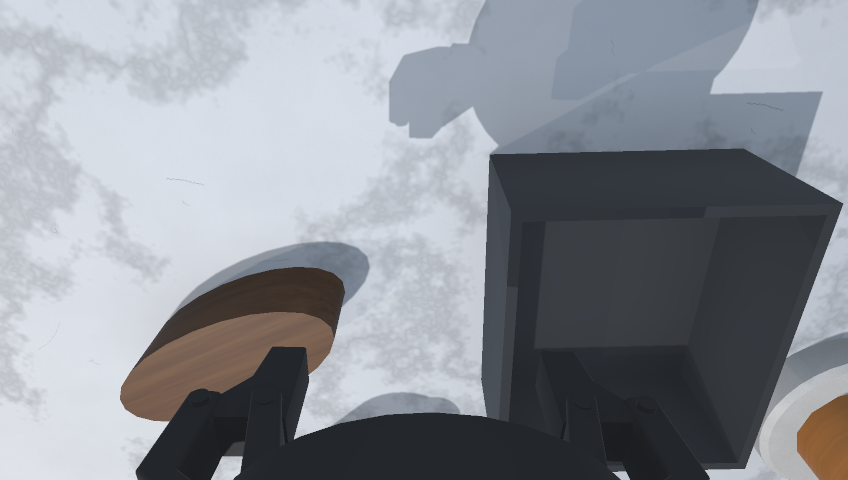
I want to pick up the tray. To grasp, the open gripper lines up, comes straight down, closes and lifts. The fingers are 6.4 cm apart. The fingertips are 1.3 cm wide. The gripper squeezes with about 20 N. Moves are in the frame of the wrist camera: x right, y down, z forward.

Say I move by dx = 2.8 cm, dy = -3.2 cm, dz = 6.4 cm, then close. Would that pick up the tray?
Yes

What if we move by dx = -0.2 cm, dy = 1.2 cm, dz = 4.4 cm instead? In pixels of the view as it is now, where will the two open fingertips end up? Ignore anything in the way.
[330, 370] and [507, 373]

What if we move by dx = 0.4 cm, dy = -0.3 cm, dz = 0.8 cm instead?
[326, 350] and [544, 353]

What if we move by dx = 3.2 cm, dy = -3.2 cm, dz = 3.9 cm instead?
[422, 246] and [604, 250]

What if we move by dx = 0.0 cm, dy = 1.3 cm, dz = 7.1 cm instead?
[345, 355] and [500, 358]

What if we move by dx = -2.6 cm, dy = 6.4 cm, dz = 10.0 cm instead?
[298, 451] and [435, 453]

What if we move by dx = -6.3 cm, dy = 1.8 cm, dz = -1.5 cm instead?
[40, 452] and [298, 456]

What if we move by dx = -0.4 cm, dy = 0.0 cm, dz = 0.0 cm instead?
[293, 364] and [523, 368]

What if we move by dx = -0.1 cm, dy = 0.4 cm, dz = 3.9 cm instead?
[331, 349] and [512, 352]
